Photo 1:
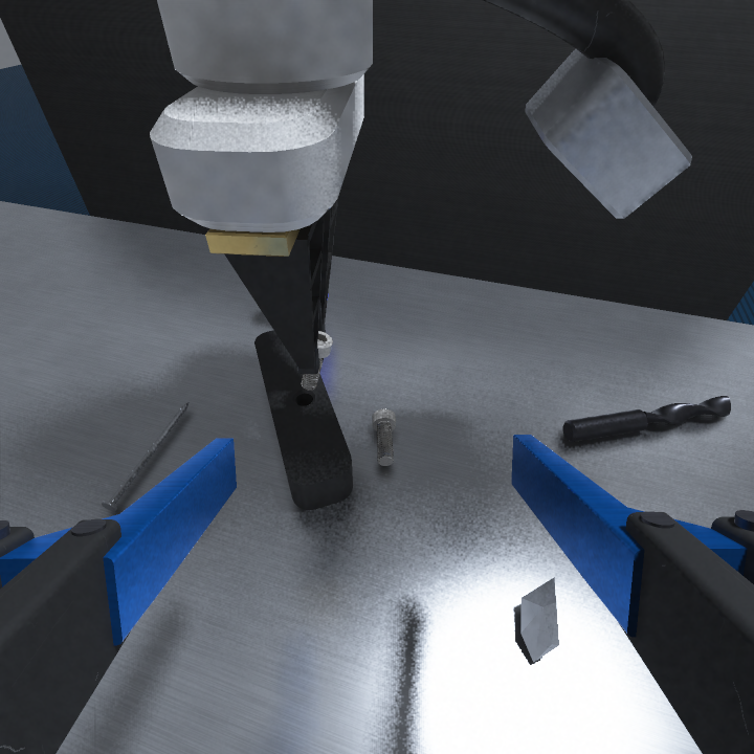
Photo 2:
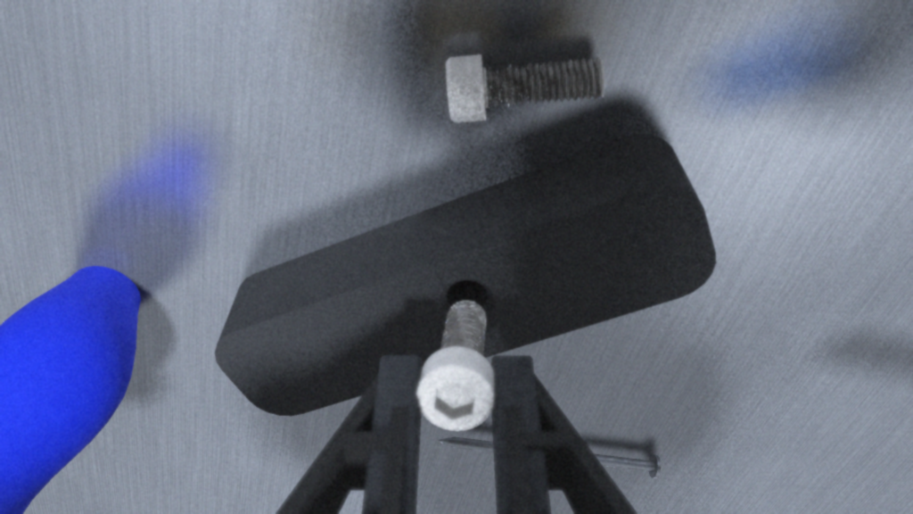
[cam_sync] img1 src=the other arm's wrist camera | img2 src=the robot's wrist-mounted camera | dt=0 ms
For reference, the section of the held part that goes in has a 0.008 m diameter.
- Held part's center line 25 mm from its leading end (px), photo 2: [456, 386]
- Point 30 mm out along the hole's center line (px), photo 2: [468, 409]
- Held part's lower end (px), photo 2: [466, 317]
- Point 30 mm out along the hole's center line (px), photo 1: [297, 353]
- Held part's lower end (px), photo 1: [308, 385]
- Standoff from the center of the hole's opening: 9.3 mm
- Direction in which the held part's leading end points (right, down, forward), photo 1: [-0.26, 0.73, 0.63]
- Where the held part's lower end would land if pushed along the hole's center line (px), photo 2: [466, 288]
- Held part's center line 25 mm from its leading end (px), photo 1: [318, 345]
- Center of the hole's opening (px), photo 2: [466, 300]
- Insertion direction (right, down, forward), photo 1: [-0.01, 0.72, 0.70]
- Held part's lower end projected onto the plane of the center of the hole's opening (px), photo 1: [310, 397]
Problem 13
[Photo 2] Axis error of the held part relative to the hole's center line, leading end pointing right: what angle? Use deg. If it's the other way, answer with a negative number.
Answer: 4
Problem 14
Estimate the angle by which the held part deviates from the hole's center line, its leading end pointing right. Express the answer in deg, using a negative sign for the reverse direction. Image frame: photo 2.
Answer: 4
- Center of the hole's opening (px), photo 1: [304, 397]
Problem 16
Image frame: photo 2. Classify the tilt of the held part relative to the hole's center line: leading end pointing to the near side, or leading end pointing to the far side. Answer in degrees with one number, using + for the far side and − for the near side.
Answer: 15
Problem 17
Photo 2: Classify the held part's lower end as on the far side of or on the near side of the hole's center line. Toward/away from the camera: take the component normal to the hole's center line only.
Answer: Near side
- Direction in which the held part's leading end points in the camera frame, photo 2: [0.08, -0.38, 0.92]
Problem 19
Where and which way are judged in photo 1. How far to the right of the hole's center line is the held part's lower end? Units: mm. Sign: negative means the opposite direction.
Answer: 3.3
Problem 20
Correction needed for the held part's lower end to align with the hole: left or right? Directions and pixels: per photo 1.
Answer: Left
